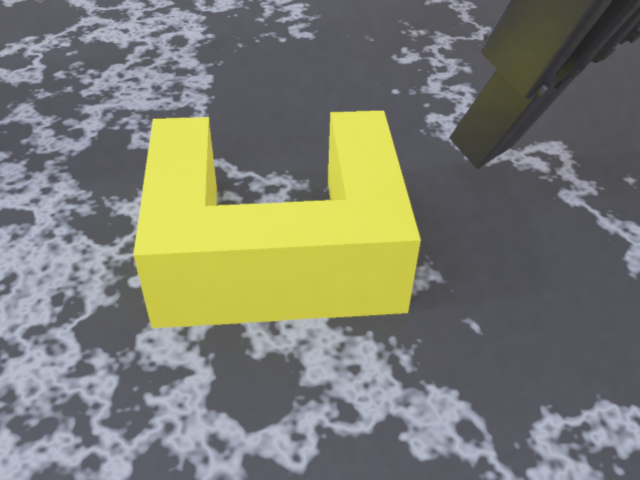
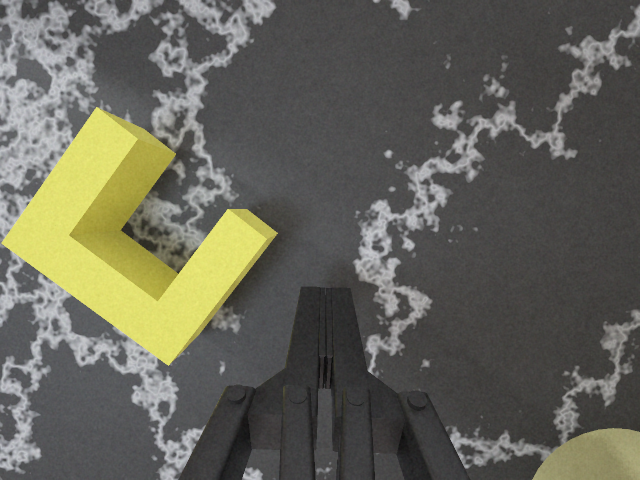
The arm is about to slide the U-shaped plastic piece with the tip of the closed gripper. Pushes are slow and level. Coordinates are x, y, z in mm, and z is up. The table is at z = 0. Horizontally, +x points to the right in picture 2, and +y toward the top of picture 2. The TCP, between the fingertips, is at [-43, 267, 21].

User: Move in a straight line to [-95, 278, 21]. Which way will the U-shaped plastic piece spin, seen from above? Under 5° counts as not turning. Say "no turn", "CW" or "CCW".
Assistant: no turn

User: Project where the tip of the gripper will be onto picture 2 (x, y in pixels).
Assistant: [192, 274]
